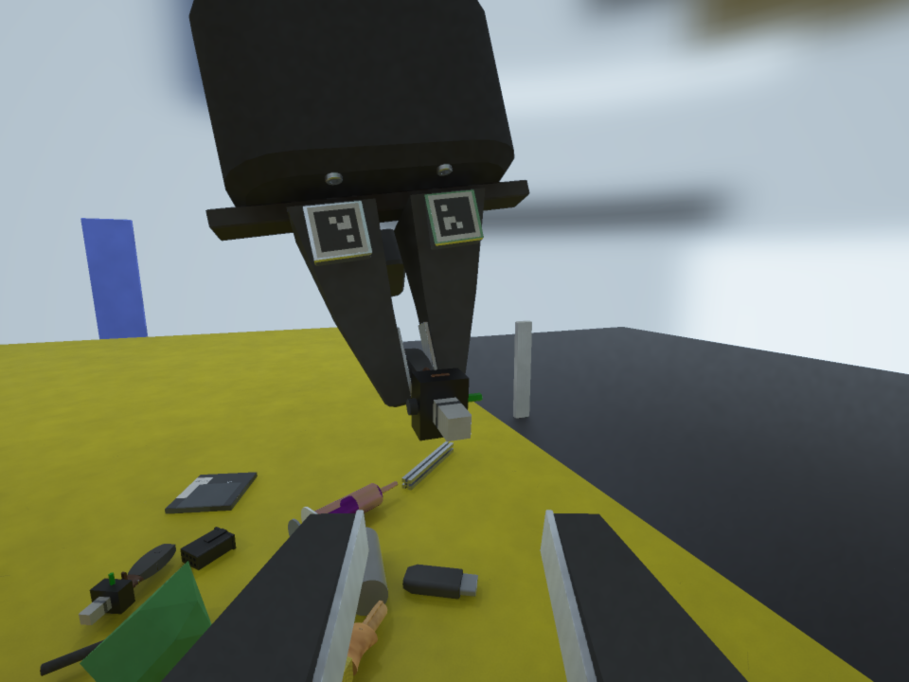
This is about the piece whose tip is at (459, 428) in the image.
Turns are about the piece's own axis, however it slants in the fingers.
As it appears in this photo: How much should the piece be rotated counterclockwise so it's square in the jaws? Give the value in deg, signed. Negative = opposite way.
8
